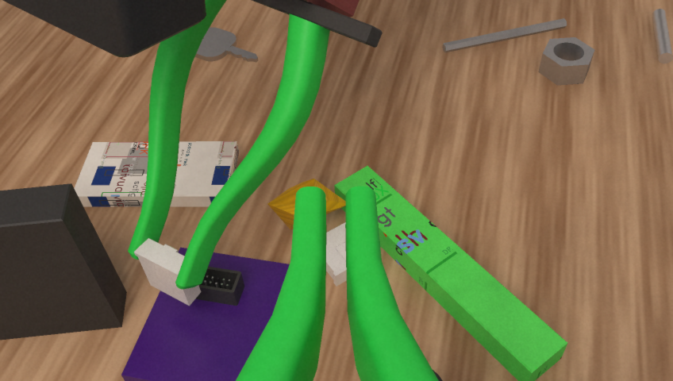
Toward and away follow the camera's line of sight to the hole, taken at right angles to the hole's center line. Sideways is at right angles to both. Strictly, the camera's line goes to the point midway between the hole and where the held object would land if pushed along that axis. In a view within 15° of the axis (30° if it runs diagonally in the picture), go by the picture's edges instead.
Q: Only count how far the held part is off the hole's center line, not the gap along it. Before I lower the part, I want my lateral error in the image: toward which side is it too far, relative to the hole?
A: The left.

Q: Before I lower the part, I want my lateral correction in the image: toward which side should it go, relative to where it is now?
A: The right.

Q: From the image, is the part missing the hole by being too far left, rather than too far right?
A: Yes

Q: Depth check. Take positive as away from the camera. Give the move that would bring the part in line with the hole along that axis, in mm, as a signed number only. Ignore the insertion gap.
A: +2.8

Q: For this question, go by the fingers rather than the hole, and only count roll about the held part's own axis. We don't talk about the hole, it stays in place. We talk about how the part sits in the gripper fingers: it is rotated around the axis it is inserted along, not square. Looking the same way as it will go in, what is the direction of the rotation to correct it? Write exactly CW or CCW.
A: CW

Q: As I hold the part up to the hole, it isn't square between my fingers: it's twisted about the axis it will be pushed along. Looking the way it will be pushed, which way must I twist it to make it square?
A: Clockwise

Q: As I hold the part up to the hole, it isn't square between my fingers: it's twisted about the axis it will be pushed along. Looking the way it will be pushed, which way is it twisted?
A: Counterclockwise

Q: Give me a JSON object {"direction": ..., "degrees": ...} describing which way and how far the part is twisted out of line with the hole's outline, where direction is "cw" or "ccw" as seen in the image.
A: {"direction": "cw", "degrees": 18}

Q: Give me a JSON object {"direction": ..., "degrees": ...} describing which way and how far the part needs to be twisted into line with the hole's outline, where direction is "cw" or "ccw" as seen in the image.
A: {"direction": "ccw", "degrees": 18}
